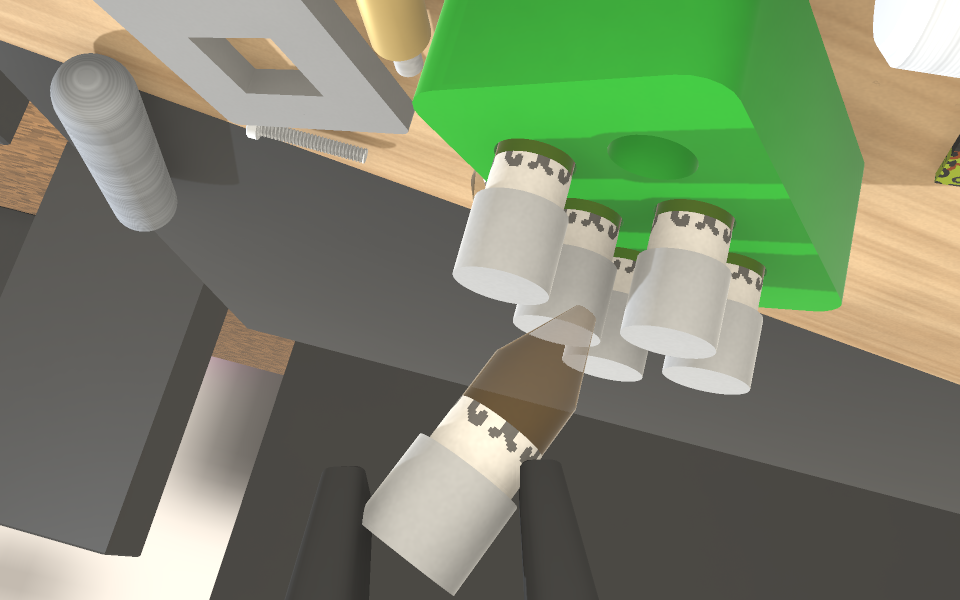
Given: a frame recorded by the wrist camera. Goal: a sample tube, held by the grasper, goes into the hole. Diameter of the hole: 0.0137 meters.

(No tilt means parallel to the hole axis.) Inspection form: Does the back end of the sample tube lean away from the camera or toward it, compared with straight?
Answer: The back end leans 2° toward the camera.
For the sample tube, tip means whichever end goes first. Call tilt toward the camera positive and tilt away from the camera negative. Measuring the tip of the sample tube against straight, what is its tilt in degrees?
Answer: -2°
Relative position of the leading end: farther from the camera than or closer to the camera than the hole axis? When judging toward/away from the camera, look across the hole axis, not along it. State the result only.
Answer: Closer
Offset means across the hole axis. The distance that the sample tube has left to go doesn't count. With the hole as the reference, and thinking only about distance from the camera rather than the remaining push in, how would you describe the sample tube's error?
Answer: Closer to the camera than the target
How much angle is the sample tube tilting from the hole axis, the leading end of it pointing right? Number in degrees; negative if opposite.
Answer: 22
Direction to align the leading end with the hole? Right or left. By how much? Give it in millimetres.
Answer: Right, 4.0 mm
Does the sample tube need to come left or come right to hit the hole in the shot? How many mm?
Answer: Right, 4.0 mm
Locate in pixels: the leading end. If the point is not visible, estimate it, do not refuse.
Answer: [586, 312]
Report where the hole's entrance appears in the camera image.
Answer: [652, 158]
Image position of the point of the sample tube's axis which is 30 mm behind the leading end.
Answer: [449, 495]
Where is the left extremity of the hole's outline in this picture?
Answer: [607, 148]
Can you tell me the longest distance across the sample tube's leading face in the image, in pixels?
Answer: 24 px
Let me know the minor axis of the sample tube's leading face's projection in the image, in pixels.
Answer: 7 px
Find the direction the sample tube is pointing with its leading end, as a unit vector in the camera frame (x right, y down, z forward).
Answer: [0.60, -0.76, 0.24]
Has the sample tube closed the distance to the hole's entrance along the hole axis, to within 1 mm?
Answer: No
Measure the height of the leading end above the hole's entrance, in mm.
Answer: 28.3 mm
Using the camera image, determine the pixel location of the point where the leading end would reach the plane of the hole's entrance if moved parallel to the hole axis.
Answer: [631, 126]
